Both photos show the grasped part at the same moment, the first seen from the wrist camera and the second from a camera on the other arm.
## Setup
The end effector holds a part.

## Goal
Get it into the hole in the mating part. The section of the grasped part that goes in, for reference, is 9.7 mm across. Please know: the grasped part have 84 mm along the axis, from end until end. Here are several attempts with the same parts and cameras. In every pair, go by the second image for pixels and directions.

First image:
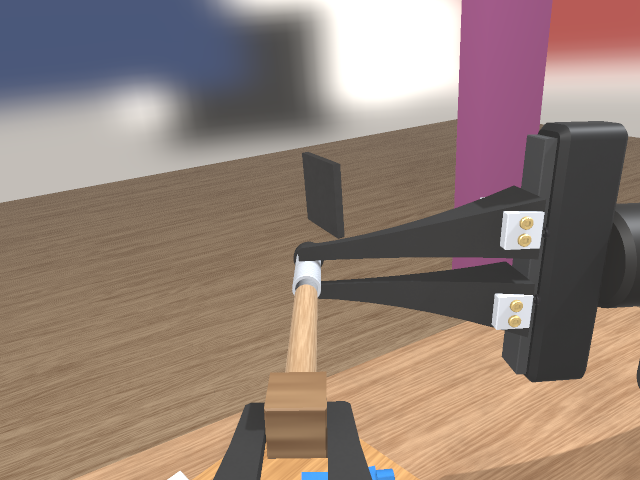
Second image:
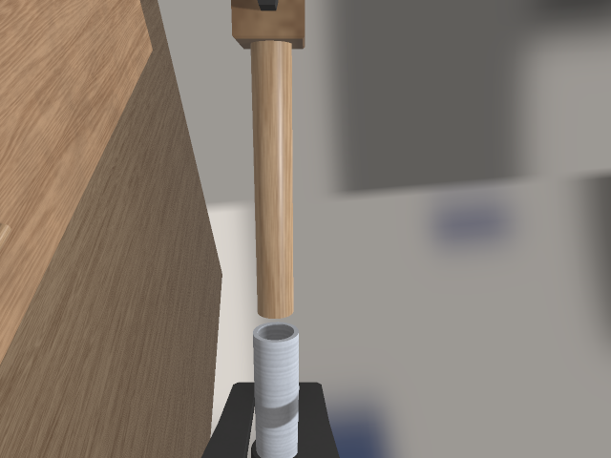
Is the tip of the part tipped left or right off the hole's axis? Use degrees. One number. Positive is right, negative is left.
0.0

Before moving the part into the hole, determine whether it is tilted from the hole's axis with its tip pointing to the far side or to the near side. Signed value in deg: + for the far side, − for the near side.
0.0

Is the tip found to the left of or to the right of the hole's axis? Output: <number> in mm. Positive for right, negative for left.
0

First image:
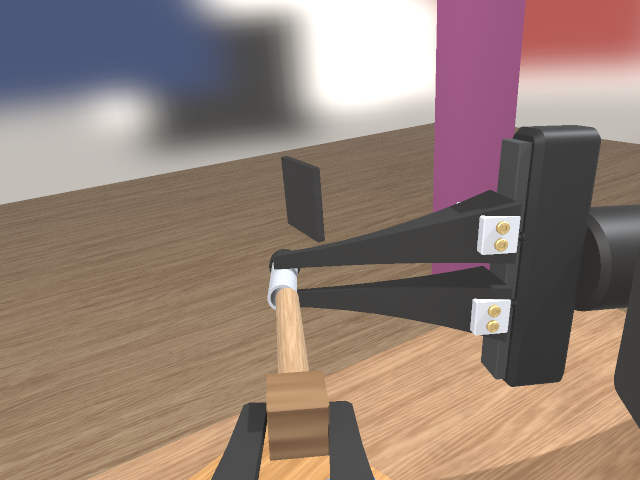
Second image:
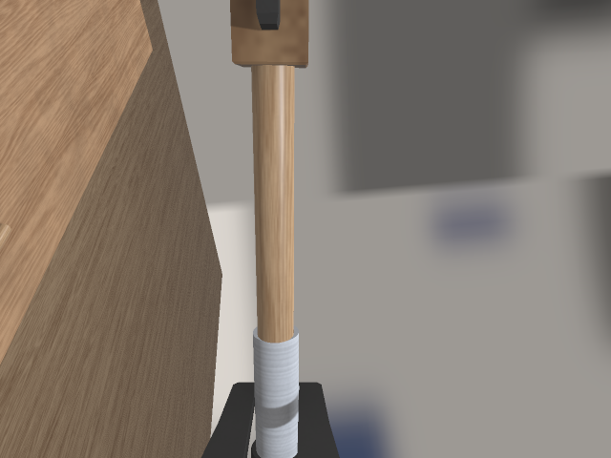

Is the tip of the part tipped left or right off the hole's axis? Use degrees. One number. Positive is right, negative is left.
-0.3

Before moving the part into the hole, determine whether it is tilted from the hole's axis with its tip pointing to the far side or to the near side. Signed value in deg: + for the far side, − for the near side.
+3.6

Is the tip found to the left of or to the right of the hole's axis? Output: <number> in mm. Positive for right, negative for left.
0

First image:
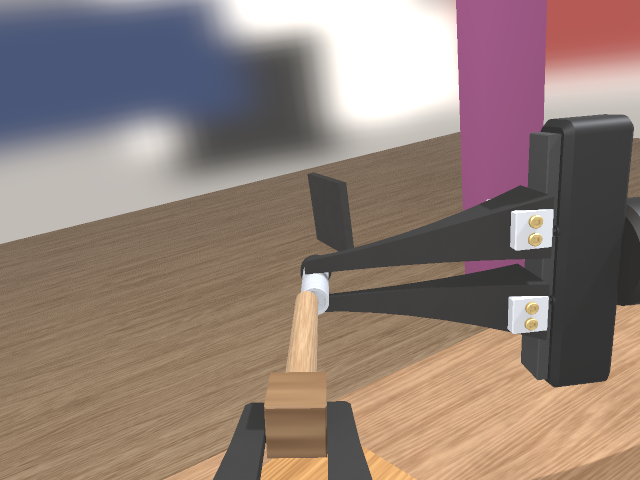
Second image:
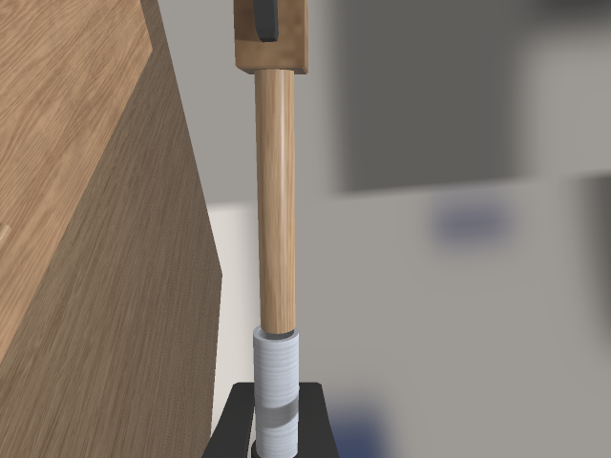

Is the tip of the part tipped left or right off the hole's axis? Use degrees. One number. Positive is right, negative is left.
0.0

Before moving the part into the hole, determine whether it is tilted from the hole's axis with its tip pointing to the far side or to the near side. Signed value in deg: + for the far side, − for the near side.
0.0

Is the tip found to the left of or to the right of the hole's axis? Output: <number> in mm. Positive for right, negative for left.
+1

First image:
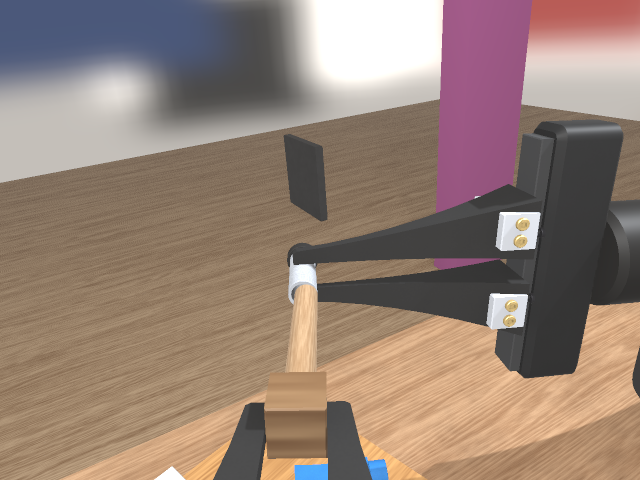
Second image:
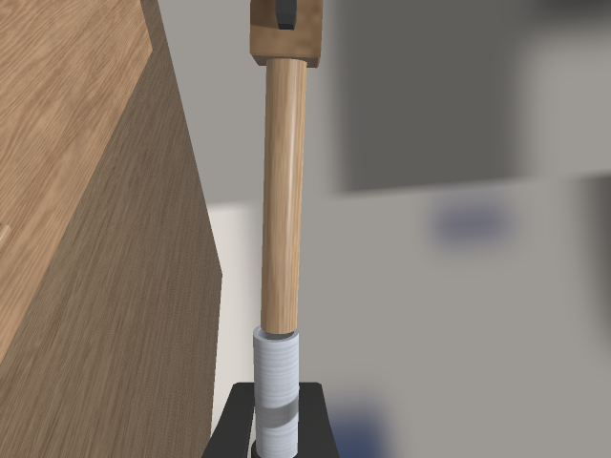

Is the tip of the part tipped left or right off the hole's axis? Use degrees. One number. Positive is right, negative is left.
-2.4

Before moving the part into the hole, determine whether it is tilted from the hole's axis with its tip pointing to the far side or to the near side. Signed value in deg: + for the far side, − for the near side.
-2.0

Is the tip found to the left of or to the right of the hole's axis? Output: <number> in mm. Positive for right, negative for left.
+1
